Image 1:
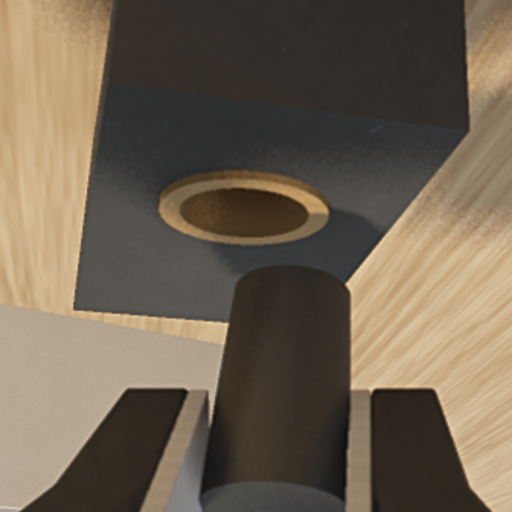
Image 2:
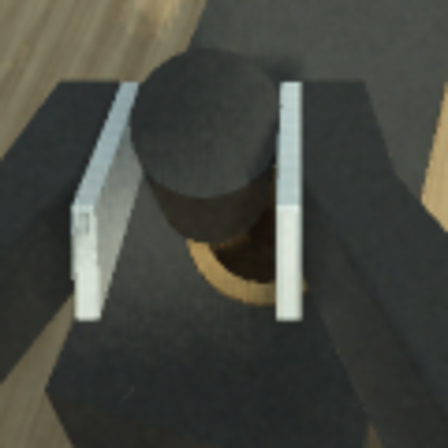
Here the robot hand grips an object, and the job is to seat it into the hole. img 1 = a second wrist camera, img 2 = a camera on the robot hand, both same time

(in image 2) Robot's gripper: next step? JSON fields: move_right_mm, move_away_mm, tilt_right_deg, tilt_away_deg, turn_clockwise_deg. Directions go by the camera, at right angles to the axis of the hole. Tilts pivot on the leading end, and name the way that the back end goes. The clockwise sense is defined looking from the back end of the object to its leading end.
{"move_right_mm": 6.8, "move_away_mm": -0.8, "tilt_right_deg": -1, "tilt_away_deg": 11, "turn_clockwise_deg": 0}
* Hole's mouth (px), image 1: (244, 214)
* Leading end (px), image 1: (292, 295)
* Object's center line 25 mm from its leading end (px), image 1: (276, 483)
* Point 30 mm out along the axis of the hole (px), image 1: (232, 440)
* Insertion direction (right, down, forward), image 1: [0.00, -0.90, 0.43]
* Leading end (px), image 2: (213, 186)
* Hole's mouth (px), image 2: (265, 223)
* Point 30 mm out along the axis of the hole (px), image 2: (260, 116)
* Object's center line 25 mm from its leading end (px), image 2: (207, 128)
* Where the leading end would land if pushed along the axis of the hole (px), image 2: (217, 223)
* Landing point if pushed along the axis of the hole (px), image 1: (295, 214)
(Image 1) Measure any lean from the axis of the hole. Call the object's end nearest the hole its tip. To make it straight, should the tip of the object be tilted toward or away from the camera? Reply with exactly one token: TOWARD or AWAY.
TOWARD
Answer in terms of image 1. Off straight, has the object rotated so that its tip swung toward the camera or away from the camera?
Away from the camera
